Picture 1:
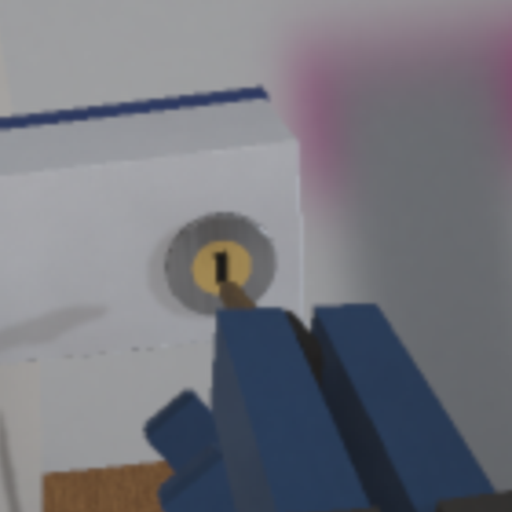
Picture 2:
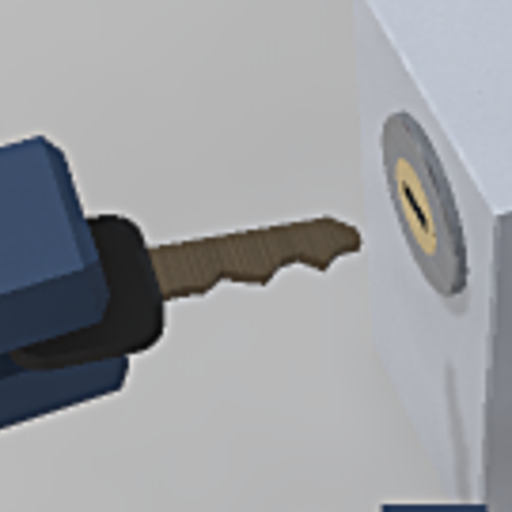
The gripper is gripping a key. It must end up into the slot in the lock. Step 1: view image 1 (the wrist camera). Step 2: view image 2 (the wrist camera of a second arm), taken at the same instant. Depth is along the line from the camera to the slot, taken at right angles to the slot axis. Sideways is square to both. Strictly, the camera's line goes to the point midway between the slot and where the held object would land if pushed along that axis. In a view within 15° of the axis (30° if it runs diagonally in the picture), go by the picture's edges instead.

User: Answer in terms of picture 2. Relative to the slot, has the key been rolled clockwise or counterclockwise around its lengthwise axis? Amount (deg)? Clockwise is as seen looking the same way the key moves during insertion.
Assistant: Can't tell exactly from this view: somewhere between 27° clockwise and 2° counterclockwise. A closer look or another angle would help.
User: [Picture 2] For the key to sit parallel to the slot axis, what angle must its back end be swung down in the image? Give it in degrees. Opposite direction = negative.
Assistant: 7
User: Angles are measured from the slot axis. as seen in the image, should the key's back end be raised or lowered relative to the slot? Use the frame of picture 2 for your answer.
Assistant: it should be lowered.
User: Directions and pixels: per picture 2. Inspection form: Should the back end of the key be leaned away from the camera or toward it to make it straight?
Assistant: The back end should be leaned 9° away from the camera.
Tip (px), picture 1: (223, 291)
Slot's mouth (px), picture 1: (221, 267)
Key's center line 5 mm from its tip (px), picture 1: (231, 300)
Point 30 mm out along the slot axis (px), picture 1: (244, 332)
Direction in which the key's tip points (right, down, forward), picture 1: [-0.19, -0.22, 0.96]
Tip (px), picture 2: (358, 239)
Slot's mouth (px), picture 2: (415, 206)
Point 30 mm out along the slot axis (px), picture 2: (194, 277)
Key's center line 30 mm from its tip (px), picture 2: (128, 281)
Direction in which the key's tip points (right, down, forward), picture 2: [0.92, -0.16, 0.35]
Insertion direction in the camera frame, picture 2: [0.93, -0.29, 0.22]
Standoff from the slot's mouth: 8.7 mm
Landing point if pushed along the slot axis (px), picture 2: (420, 219)
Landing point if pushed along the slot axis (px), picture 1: (218, 274)
